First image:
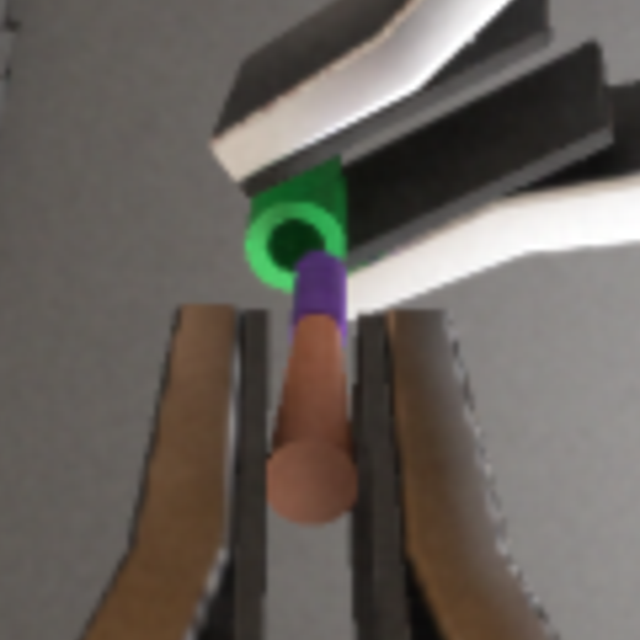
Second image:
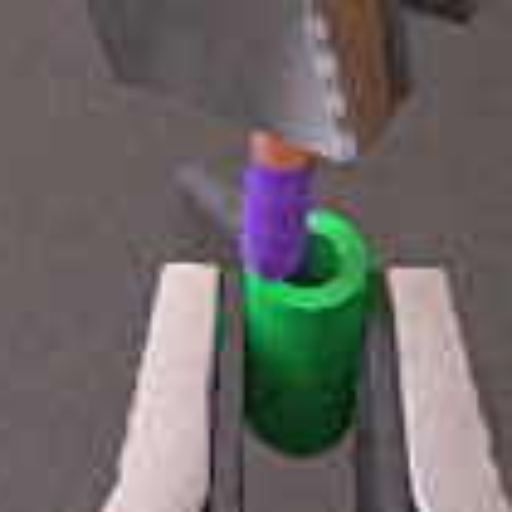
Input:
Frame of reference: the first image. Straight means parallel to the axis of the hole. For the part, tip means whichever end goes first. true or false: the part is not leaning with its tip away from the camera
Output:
false

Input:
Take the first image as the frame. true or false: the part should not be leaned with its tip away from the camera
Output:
true

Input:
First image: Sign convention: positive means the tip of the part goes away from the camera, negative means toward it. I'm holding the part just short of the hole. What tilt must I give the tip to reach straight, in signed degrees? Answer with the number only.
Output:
-2

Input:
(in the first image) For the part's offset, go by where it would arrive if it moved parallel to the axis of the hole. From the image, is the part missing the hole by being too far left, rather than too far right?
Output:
No

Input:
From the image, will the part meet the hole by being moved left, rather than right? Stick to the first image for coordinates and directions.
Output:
Yes

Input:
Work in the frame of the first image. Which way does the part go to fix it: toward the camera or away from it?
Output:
Toward the camera, 2.1 mm.

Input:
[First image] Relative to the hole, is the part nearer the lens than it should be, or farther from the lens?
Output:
Farther

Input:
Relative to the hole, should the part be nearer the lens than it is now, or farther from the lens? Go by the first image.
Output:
Nearer
